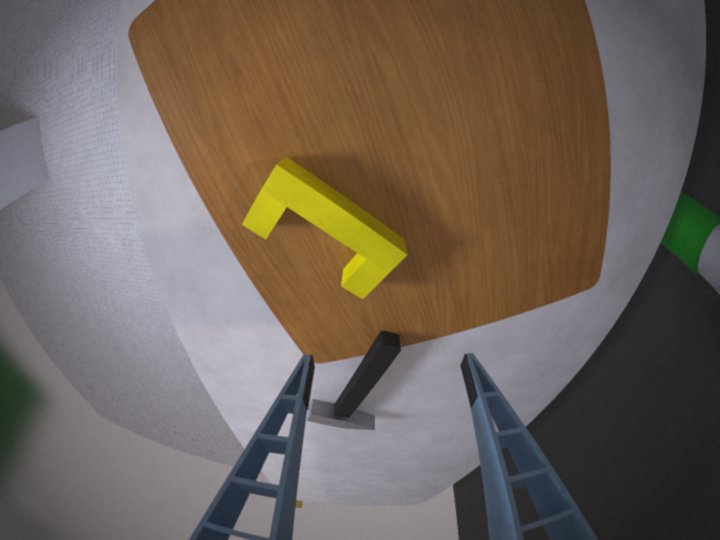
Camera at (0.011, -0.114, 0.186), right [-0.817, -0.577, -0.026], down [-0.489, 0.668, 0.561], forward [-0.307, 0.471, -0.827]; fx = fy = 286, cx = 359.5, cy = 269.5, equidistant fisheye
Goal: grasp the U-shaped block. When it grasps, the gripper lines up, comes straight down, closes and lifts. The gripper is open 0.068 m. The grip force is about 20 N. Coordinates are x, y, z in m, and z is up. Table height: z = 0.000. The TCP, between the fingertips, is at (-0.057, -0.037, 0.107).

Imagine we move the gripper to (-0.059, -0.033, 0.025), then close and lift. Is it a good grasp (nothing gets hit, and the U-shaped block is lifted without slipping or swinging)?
No.
